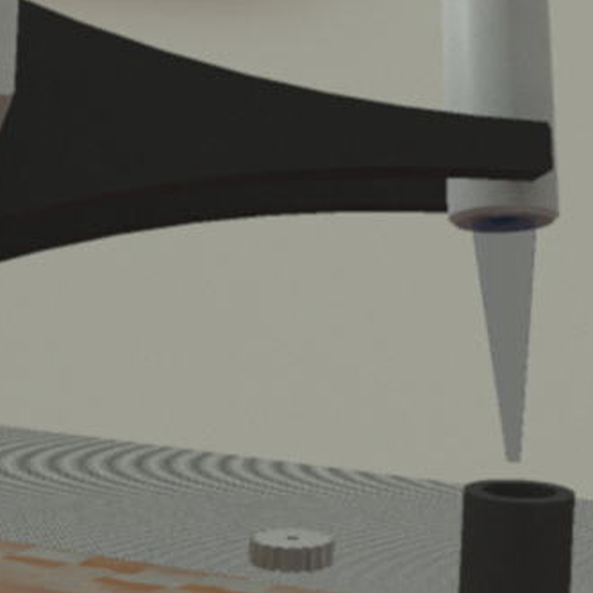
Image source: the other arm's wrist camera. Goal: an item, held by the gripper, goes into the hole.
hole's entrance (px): [519, 490]
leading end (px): [513, 461]
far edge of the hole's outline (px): [519, 483]
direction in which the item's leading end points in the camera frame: [0.04, 0.96, -0.26]
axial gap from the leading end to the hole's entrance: 5.8 mm
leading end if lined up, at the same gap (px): [520, 454]
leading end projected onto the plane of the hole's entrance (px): [511, 498]
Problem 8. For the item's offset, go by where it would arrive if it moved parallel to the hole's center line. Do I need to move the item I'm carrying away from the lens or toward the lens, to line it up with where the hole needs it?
I need to move it away from the lens.
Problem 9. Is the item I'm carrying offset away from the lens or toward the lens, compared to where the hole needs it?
It's offset toward the lens.
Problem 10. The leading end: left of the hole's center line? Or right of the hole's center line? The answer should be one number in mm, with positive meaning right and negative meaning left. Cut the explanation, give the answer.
-1.1
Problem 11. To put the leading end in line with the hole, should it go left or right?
right
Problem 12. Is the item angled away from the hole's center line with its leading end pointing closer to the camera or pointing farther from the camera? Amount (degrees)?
14° closer
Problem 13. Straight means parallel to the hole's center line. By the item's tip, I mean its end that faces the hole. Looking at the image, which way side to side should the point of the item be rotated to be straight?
Left
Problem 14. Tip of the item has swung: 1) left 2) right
2
